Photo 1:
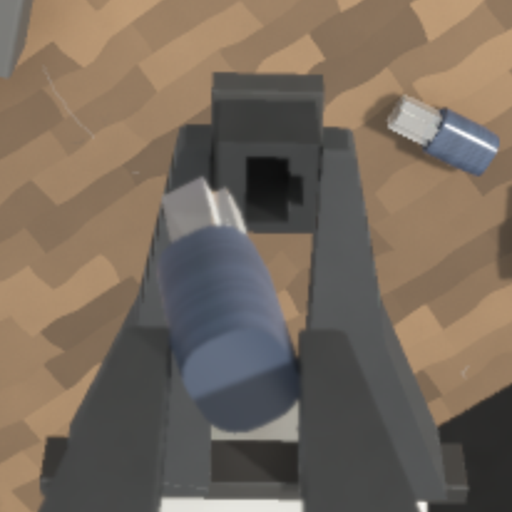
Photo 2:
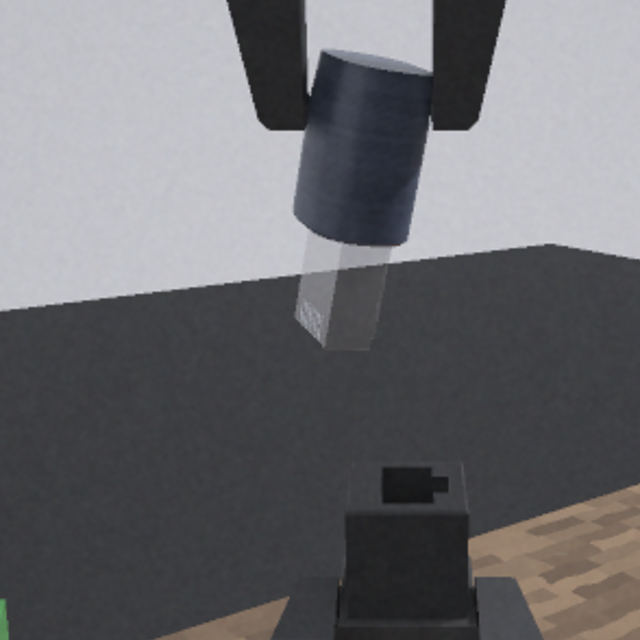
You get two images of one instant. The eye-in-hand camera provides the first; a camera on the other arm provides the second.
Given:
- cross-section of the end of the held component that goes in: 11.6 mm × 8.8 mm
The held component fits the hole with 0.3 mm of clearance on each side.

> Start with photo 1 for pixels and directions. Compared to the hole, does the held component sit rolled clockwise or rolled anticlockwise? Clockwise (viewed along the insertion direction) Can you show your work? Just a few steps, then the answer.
Across its tip, its midline runs from (171, 228) to (225, 202)
Matched to the hole, that would run from (168, 217) to (228, 213)
So it's rolled about 25° anticlockwise
=> anticlockwise
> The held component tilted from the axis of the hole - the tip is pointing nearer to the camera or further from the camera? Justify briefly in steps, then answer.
If it were straight, the held component would be seen about 31° from end-on
It's seen about 34° from end-on
Its tail end leans 34 - 31 = 3° further from the camera, so its tip points nearer to the camera
=> nearer
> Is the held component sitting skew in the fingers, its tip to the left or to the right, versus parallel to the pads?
left
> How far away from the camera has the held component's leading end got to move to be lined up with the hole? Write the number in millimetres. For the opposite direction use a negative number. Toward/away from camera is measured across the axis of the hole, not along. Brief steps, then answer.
Photo 1: tip at (198, 215), hole at (267, 190)
Photo 2: tip at (331, 334), hole at (407, 484)
Let g be the gap along the axis, d the offset away from photo 1's camera, and s the offset to the right in photo 1
s ≈ -10.5 mm
In photo 1 it looks 3.5 mm out along the axis: 0.5 g + 0.87 d + 0.04 s = 3.5
In photo 2 it looks 20.6 mm out along the axis: 0.91 g - 0.42 d = 20.6
Solving: g = 19.5 mm, d = -6.7 mm
=> 6.7
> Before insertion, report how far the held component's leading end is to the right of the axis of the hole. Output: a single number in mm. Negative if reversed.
-10.5
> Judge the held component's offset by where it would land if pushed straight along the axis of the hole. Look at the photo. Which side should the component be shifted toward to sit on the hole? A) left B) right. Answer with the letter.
B
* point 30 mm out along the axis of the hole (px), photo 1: (269, 297)
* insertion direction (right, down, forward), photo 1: [0.00, -0.44, 0.90]
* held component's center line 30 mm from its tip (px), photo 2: (368, 115)
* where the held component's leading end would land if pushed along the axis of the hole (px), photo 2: (334, 464)
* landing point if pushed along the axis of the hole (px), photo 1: (203, 151)
